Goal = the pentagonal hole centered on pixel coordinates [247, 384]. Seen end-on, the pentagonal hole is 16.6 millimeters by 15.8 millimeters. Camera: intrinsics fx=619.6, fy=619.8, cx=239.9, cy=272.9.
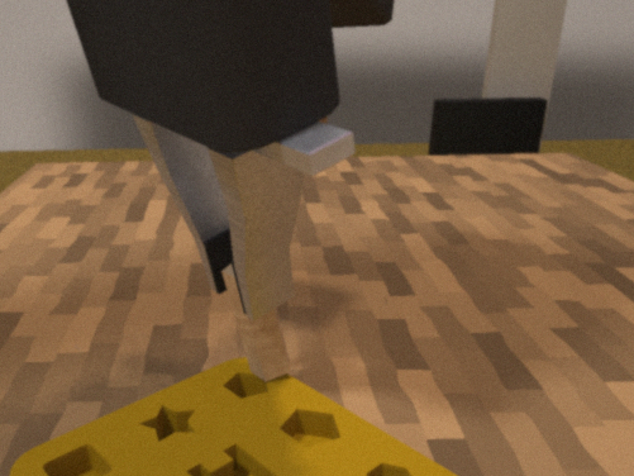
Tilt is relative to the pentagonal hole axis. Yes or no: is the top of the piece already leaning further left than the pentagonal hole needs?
yes

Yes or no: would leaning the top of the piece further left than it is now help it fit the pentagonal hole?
no

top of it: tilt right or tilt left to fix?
right

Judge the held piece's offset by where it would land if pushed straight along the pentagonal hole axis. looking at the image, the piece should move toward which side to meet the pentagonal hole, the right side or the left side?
the left side

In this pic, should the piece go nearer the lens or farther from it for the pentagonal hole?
Nearer

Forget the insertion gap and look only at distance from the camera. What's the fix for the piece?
Move it toward the camera.

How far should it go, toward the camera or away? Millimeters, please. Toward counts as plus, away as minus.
+7.9 mm

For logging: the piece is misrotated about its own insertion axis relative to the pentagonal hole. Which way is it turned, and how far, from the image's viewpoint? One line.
clockwise 6 degrees

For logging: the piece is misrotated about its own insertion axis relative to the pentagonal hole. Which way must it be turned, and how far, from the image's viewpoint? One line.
counterclockwise 6 degrees

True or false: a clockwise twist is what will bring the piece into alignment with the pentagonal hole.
False
